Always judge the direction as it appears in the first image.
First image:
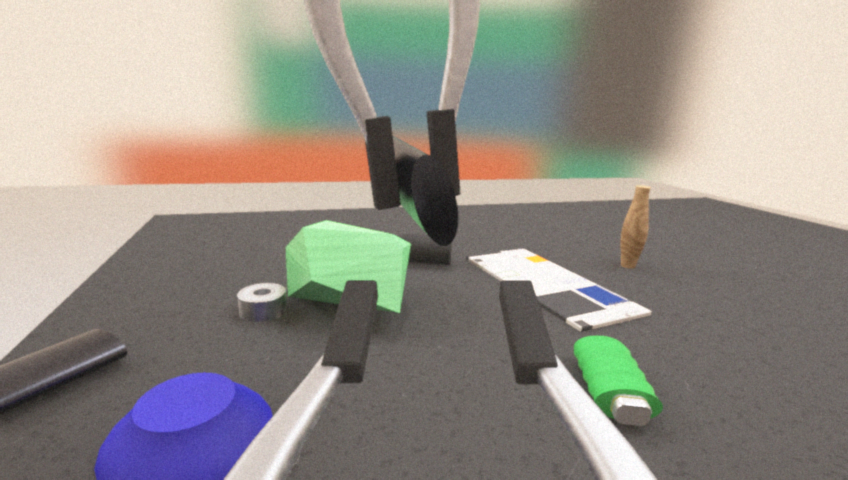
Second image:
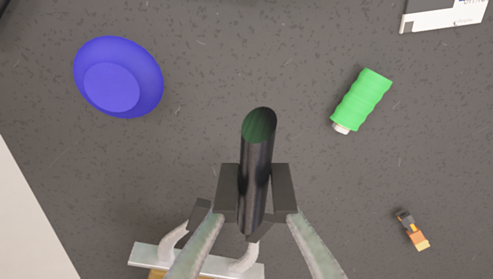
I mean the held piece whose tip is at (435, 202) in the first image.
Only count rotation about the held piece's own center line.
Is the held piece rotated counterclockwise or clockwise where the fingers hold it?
counterclockwise

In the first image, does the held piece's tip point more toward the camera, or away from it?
toward

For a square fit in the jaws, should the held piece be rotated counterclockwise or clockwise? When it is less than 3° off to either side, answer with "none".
clockwise
